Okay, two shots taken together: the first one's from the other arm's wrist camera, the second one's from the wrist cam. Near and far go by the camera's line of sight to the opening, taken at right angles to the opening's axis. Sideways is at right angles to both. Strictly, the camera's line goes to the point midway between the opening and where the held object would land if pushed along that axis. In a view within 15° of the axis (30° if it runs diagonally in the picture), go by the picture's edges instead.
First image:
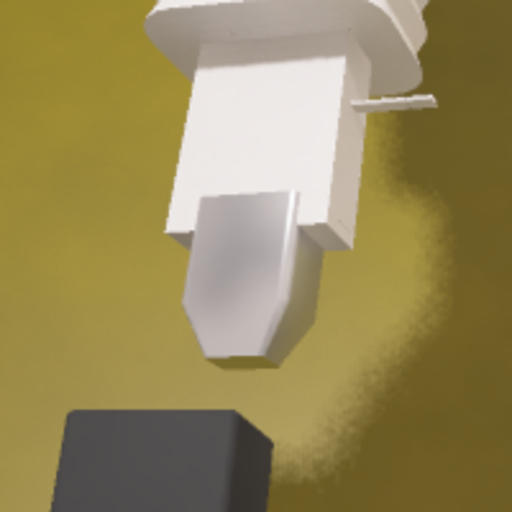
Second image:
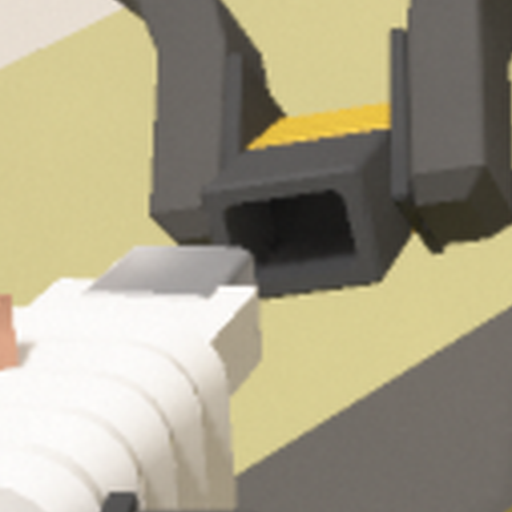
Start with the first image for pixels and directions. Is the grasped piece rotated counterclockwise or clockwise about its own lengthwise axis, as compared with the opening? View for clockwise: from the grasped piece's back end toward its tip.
Clockwise

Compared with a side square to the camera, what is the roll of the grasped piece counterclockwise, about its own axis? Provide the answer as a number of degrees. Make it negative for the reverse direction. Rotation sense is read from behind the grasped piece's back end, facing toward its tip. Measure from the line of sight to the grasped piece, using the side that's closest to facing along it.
-30

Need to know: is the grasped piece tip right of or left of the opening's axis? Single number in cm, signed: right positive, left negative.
+0.4

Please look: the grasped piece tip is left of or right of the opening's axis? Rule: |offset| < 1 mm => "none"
Right

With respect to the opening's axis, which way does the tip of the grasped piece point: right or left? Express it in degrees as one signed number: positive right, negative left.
-1
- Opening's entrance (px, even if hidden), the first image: (175, 425)
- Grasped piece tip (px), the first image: (242, 362)
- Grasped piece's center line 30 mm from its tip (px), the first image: (288, 51)
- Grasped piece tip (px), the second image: (212, 266)
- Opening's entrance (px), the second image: (290, 237)
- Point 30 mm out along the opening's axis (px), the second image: (162, 382)
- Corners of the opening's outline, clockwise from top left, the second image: (220, 205), (342, 187), (360, 268), (239, 285)
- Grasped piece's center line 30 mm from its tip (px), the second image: (49, 432)
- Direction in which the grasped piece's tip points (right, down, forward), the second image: [0.13, -0.32, 0.94]
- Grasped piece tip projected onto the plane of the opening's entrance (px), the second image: (233, 245)
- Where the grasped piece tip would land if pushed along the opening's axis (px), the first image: (235, 425)
